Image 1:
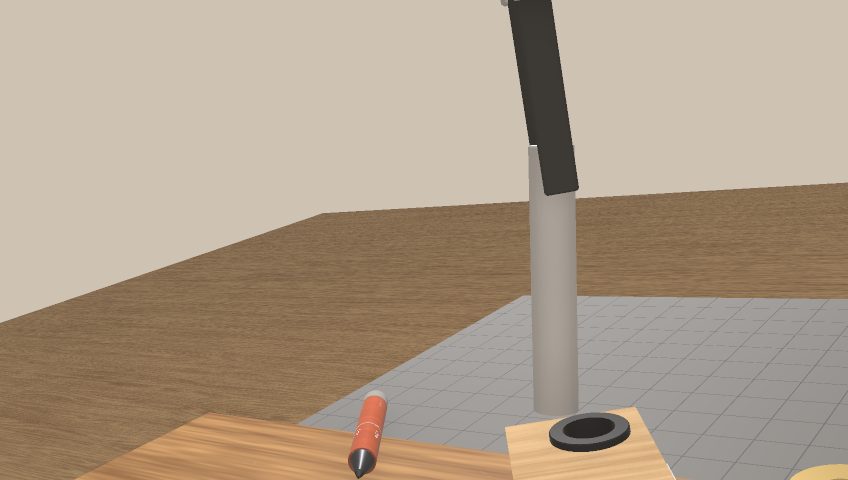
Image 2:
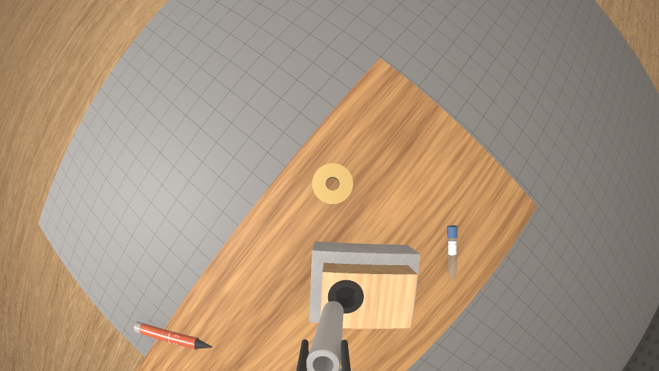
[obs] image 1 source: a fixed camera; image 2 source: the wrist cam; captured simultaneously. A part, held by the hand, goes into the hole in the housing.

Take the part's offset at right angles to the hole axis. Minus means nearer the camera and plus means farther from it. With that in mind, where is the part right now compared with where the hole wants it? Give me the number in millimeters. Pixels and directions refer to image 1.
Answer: +8.9 mm

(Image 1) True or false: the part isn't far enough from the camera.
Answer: False

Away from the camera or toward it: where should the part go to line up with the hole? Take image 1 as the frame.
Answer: Toward it

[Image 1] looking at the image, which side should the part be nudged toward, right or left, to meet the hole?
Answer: right

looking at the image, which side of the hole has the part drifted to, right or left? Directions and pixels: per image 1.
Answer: left

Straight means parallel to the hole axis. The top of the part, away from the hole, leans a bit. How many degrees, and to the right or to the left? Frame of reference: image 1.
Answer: 8° to the right

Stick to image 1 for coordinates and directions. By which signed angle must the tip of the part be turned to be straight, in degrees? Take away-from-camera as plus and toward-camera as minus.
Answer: +4°

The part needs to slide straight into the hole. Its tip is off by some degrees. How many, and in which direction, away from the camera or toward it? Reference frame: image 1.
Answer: 4 degrees, toward the camera.
